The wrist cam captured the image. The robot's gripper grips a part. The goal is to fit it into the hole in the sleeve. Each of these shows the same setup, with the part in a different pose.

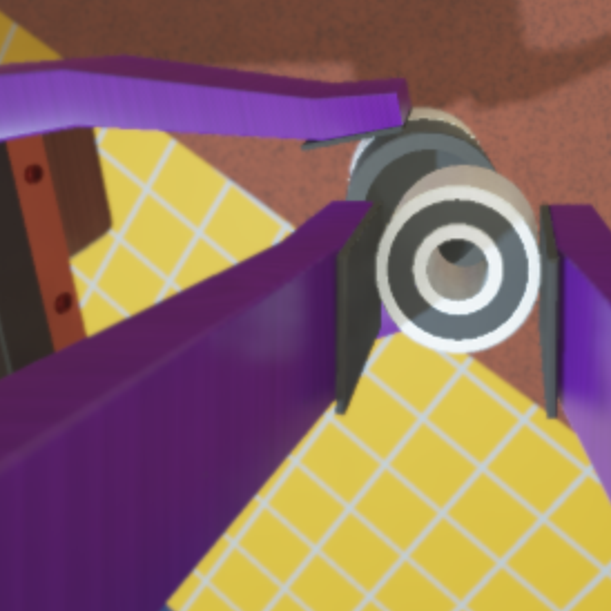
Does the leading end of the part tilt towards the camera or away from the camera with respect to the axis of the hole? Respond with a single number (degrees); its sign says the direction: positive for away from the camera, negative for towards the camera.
+4

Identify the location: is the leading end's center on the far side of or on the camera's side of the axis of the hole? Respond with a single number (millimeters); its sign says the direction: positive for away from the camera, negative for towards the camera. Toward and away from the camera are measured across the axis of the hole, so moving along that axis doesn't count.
-1.9

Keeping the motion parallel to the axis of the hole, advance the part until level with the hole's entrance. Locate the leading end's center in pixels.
[449, 194]

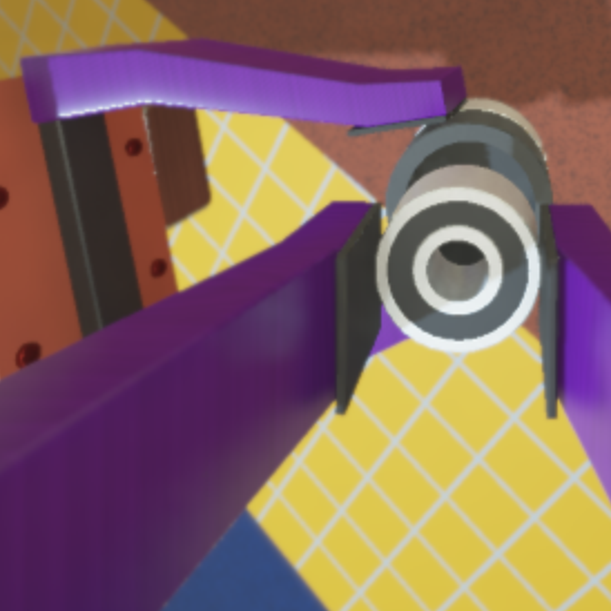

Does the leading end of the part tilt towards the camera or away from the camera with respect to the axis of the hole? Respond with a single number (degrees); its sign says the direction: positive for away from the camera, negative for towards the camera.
0

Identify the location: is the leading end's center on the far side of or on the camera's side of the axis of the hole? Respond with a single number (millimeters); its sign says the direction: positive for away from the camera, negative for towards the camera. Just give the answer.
-0.1

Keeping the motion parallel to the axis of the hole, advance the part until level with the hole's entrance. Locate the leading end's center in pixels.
[470, 206]

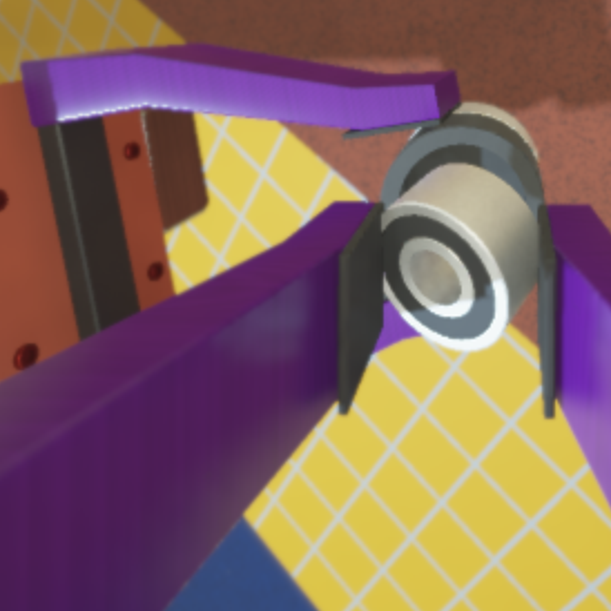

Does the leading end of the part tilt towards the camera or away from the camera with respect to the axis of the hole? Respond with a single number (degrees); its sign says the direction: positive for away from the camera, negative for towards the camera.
-22

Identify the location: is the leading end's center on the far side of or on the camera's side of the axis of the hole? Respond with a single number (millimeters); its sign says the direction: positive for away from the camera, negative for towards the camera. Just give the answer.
-3.2

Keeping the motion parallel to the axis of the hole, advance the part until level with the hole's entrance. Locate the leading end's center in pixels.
[482, 196]
